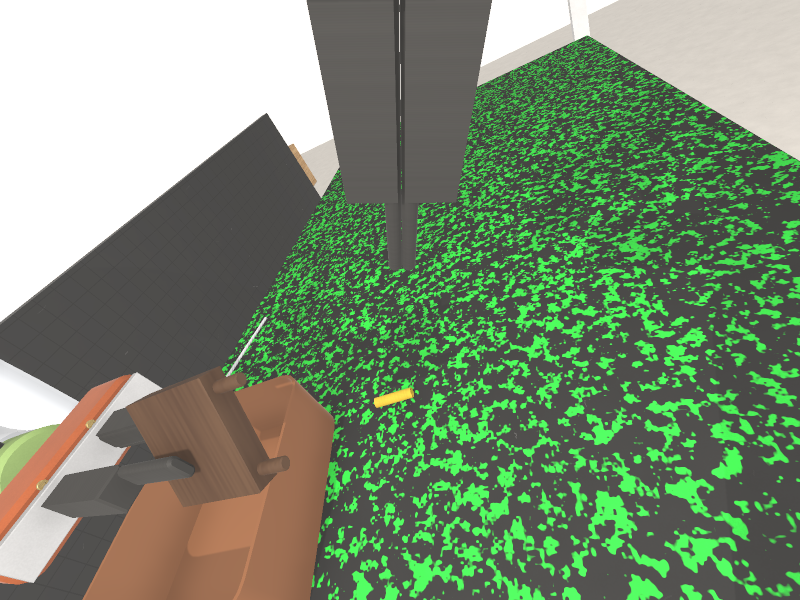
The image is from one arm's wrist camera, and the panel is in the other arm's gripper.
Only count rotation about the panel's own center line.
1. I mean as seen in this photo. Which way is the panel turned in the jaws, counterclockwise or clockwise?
clockwise
